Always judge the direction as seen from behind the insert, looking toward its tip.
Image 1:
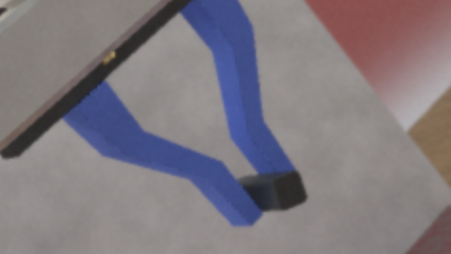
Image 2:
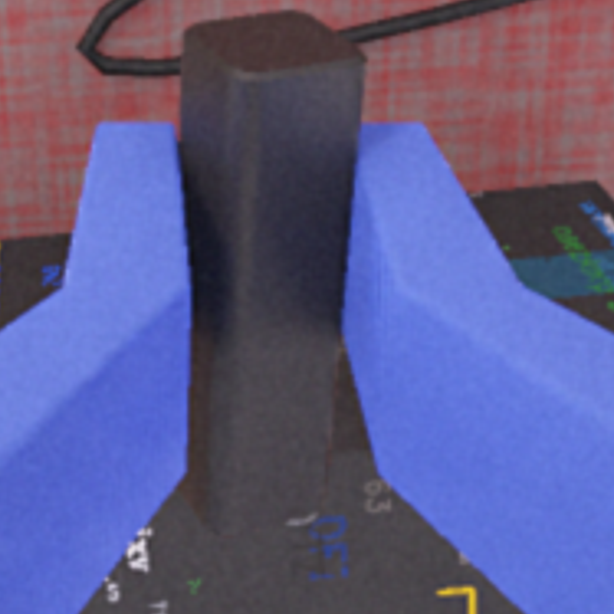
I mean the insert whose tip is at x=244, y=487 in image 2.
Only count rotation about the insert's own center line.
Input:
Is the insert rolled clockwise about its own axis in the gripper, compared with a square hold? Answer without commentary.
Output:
No

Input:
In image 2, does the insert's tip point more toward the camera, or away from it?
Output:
Away
